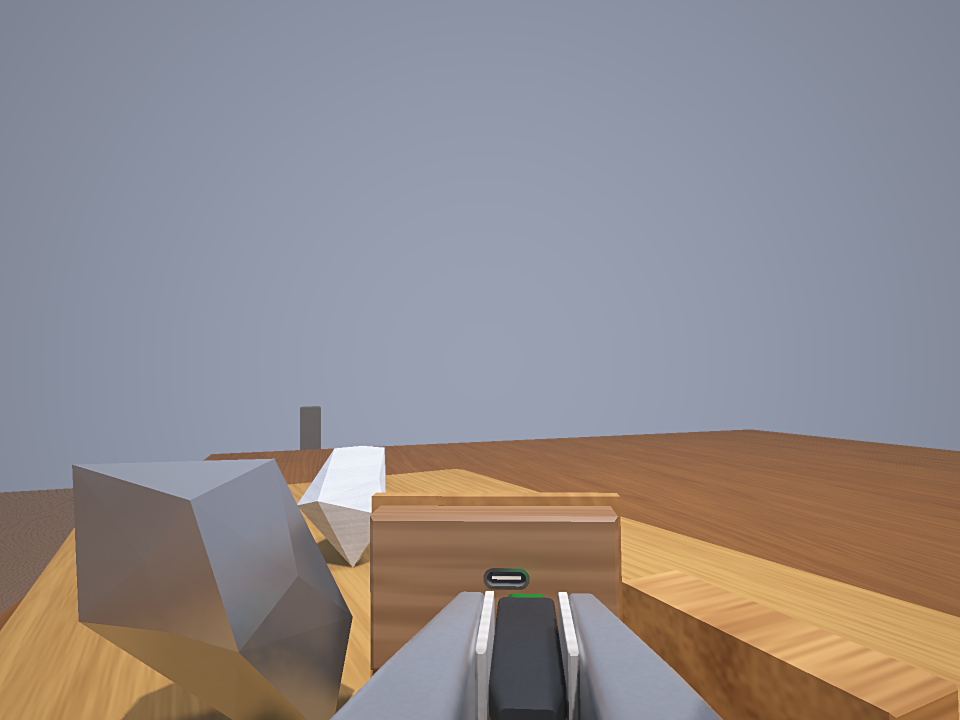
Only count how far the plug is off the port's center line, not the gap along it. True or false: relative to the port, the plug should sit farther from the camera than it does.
False

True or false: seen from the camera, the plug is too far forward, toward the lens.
False

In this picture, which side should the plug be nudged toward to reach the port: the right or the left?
It should be nudged toward the left.
